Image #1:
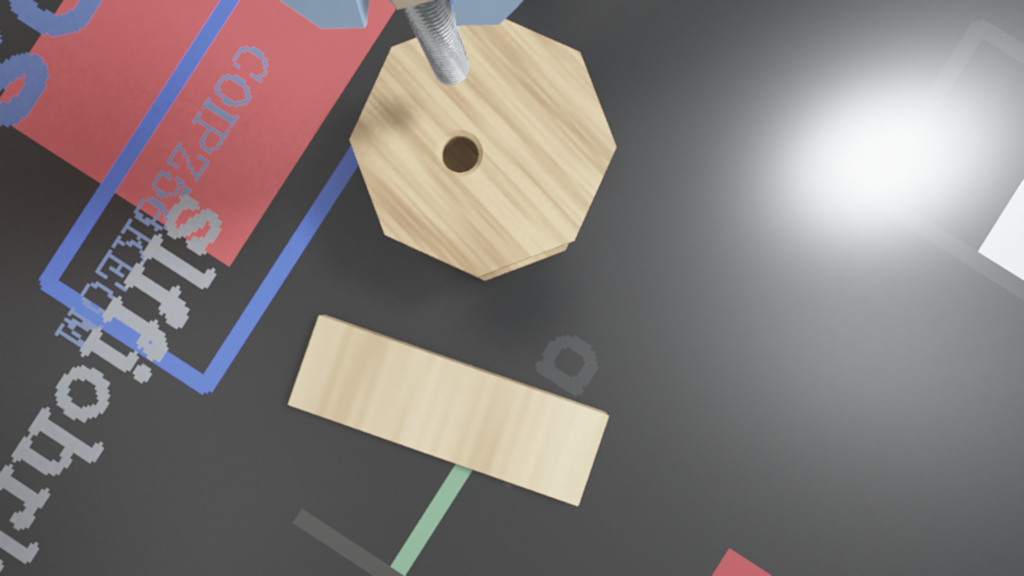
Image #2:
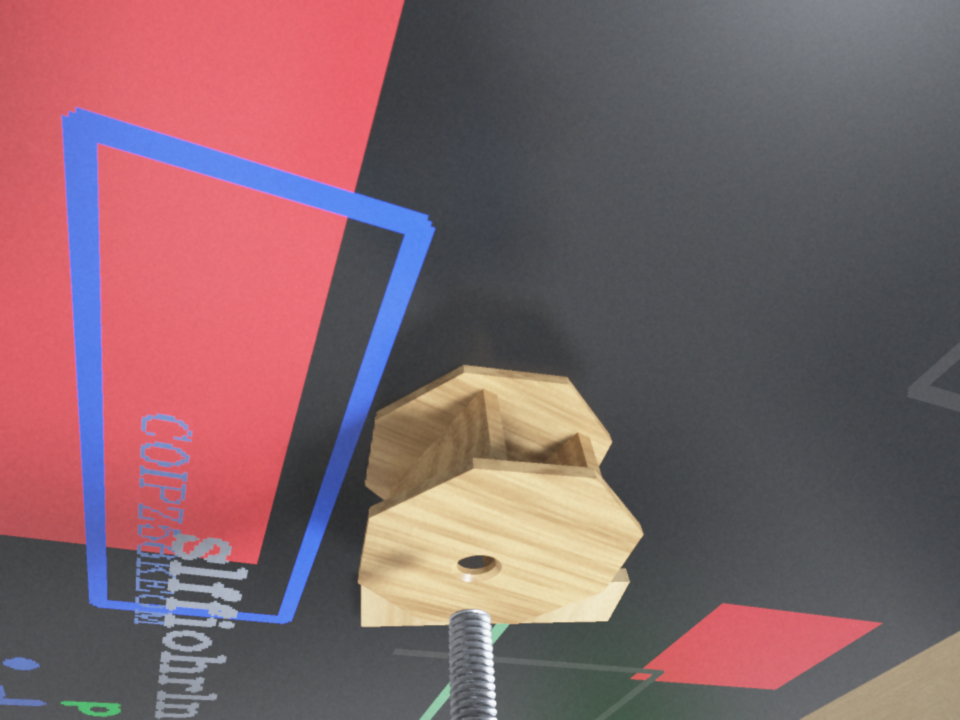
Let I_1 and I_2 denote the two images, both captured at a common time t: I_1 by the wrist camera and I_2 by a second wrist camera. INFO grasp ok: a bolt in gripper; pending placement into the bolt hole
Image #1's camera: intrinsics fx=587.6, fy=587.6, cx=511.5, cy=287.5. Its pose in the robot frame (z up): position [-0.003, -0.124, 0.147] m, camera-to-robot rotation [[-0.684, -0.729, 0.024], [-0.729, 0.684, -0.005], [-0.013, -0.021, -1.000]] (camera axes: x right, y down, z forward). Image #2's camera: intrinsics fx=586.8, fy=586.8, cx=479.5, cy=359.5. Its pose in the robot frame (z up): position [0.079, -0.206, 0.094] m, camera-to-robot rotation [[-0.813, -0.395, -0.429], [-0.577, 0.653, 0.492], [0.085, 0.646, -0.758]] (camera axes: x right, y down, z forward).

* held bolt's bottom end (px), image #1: [451, 67]
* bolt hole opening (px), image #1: [459, 153]
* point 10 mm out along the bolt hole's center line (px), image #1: [453, 137]
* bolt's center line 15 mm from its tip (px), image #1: [434, 22]
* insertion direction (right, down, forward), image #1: [0.01, 0.02, 1.00]
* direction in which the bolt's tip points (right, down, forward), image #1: [0.05, 0.03, 1.00]
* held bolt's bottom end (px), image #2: [469, 617]
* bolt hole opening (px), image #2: [476, 568]
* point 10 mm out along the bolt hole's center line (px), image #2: [482, 627]
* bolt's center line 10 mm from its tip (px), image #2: [472, 695]
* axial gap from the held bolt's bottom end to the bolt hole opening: 13.1 mm
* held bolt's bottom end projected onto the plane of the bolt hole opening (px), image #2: [463, 535]
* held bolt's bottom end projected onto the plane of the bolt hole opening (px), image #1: [459, 96]
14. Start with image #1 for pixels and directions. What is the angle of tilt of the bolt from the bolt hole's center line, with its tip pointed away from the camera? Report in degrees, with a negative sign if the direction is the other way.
-0.9
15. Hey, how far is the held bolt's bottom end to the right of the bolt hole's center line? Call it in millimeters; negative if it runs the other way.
3.3
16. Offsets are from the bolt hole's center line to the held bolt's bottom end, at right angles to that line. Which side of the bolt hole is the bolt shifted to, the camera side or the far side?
The far side, 9.7 mm.
